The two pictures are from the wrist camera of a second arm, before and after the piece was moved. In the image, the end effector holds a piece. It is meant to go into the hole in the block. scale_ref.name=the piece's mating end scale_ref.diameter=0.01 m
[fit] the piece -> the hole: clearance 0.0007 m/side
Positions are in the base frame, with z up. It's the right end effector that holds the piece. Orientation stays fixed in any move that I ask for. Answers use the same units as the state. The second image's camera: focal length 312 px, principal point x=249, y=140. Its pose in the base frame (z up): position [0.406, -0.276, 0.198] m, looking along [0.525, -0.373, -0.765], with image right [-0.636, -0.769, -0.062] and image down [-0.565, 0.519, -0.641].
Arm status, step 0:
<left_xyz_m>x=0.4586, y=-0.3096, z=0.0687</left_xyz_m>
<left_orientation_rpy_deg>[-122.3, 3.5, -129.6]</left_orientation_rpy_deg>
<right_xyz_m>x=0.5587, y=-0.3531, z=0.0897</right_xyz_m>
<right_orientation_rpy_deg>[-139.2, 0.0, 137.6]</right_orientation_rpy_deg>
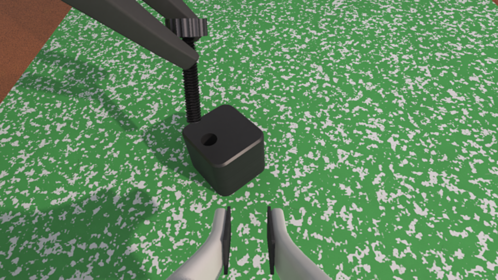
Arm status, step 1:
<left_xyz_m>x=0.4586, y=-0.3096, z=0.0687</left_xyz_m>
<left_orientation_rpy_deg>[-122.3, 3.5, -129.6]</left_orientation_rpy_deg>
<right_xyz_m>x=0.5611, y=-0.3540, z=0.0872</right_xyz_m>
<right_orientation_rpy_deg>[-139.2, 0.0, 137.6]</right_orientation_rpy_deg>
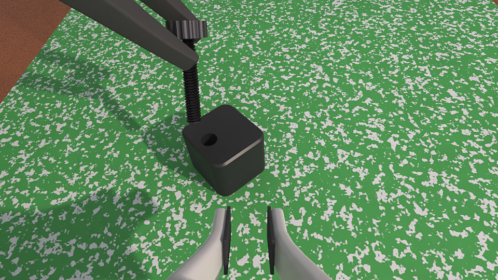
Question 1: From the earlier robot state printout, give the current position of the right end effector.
x=0.5611, y=-0.3540, z=0.0872
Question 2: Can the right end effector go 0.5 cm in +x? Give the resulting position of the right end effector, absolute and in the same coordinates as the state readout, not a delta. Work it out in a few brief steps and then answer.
Now at x=0.5611, y=-0.3540, z=0.0872
Move by x=0.0050, y=0.0000, z=0.0000
x: 0.5611 + 0.0050 = 0.5661
y: -0.3540 + 0.0000 = -0.3540
z: 0.0872 + 0.0000 = 0.0872
Answer: x=0.5661, y=-0.3540, z=0.0872
